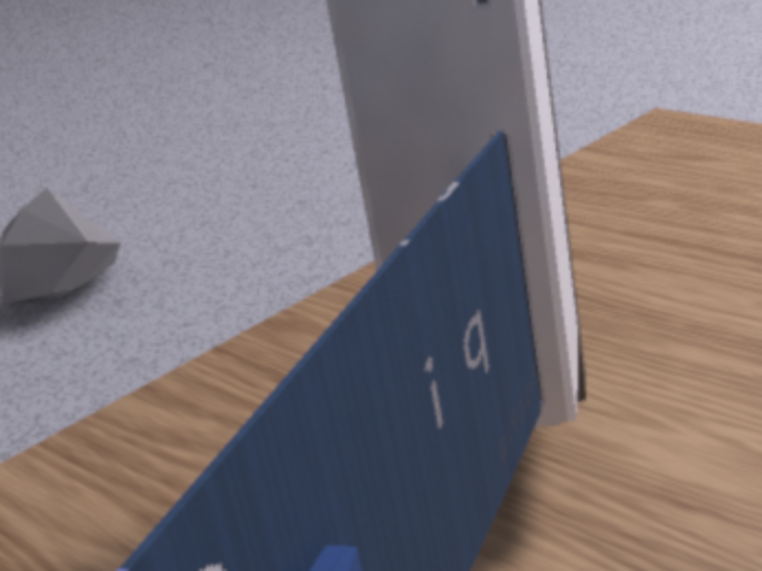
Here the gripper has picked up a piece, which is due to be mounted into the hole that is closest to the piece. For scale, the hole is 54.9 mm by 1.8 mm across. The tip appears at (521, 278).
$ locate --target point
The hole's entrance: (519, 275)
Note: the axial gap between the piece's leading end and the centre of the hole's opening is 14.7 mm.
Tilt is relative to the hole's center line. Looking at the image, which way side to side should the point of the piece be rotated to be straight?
Left
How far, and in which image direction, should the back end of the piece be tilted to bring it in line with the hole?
15° to the right
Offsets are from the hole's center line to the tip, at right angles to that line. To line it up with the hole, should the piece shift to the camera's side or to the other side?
the other side
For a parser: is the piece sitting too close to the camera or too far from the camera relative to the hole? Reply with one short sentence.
It is too close to the camera.
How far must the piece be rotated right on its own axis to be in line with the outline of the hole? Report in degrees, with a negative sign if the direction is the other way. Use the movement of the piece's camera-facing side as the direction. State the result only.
-1
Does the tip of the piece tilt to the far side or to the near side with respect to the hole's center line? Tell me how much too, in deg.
6° to the near side
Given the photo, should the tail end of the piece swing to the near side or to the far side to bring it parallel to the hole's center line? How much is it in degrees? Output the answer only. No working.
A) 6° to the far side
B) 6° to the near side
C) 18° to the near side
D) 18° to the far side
B
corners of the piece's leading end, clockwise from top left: (499, 138), (505, 138), (541, 404), (536, 404)
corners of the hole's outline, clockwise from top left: (495, 139), (506, 138), (541, 399), (532, 400)
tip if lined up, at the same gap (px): (514, 318)
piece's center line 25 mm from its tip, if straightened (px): (511, 365)
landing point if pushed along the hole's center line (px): (526, 238)
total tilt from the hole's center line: 16°
